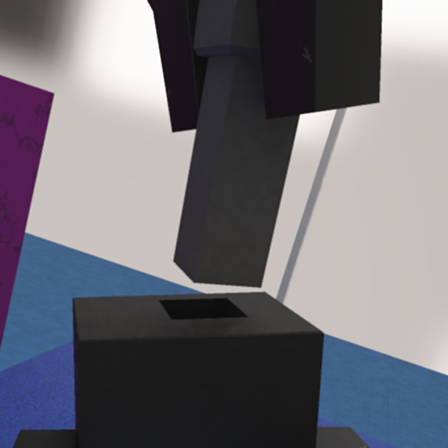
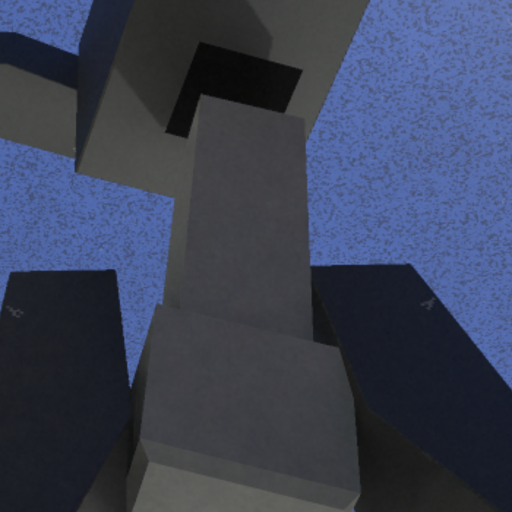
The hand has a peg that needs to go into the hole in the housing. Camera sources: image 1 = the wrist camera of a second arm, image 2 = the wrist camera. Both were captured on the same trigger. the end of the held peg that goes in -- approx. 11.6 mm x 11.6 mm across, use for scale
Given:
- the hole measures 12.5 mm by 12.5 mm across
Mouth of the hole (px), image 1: (201, 308)
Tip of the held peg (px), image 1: (215, 274)
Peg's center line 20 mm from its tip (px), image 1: (239, 154)
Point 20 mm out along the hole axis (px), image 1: (204, 188)
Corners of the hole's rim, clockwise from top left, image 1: (158, 300), (227, 297), (249, 317), (171, 319)
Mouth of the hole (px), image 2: (232, 101)
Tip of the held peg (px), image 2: (239, 147)
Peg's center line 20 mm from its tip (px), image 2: (233, 270)
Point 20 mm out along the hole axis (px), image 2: (255, 199)
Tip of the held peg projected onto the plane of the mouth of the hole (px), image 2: (233, 122)
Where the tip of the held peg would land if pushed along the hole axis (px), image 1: (214, 306)
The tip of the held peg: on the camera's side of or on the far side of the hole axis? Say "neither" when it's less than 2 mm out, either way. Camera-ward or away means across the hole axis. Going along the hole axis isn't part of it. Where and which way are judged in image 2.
Far side
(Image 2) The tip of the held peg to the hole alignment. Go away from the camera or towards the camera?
Towards
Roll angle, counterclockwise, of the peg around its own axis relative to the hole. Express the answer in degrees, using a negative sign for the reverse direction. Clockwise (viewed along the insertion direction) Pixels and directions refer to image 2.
6
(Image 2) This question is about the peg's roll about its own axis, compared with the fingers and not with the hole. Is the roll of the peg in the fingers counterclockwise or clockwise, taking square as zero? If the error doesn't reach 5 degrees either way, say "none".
Clockwise
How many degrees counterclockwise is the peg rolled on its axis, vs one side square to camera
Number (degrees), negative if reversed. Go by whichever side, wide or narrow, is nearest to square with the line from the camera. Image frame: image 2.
-12
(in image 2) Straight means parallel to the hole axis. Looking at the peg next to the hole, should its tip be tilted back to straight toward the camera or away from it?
Its tip should be tilted back away from the camera.
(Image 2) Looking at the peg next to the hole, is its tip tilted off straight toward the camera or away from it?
Its tip is tilted off toward the camera.
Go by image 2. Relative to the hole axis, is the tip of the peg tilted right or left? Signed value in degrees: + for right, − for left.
9
